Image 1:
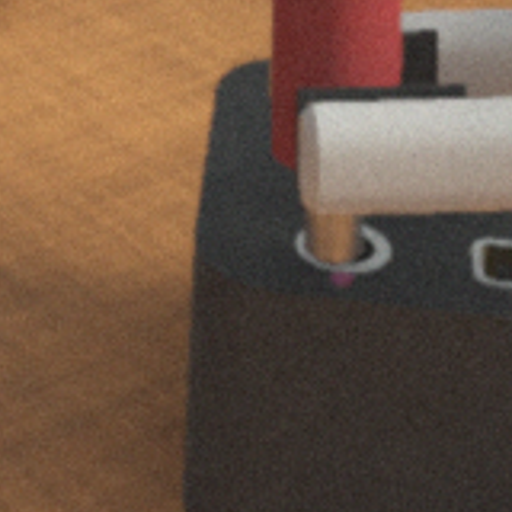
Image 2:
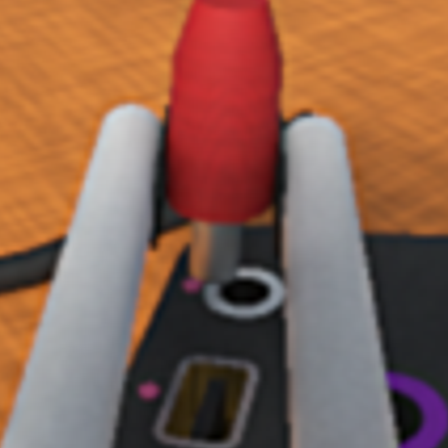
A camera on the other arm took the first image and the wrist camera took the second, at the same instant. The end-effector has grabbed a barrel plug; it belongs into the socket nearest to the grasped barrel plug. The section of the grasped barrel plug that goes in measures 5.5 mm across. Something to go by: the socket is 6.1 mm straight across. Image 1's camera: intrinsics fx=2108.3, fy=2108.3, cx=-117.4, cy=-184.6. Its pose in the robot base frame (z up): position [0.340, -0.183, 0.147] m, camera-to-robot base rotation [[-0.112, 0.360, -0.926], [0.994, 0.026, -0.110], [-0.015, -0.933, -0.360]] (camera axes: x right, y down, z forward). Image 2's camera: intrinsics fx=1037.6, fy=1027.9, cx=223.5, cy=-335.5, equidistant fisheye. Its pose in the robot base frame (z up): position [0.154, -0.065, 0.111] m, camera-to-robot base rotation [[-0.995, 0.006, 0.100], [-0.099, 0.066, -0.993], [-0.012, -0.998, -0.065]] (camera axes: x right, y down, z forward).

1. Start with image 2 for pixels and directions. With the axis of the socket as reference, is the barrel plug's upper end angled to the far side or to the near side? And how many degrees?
far side, 2 degrees
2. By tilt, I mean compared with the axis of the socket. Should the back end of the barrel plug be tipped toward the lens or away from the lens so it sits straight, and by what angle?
Toward the lens, 2°
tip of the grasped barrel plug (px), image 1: (333, 255)
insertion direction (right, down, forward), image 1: [0.02, 0.93, 0.36]
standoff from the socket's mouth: 1.3 mm
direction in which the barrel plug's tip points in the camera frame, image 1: [0.05, 0.95, 0.30]
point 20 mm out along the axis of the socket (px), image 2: (243, 147)
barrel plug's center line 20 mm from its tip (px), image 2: (223, 126)
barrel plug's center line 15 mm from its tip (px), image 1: (335, 110)
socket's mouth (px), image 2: (244, 292)
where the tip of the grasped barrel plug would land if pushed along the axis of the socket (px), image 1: (332, 266)
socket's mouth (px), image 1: (343, 246)
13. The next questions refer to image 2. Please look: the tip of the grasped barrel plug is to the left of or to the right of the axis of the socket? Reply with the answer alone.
left
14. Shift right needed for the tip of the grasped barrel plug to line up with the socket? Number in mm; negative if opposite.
3.4
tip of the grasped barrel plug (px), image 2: (213, 275)
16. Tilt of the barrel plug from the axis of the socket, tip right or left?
left
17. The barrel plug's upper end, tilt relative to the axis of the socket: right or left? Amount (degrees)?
right, 4 degrees
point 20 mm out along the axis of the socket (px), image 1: (357, 62)
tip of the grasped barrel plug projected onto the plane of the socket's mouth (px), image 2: (214, 283)
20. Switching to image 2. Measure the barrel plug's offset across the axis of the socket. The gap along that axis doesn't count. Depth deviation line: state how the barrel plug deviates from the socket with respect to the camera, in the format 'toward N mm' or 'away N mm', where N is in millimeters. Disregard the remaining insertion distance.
away 1.7 mm
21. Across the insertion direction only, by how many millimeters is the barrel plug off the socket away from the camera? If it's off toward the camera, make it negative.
+1.7 mm
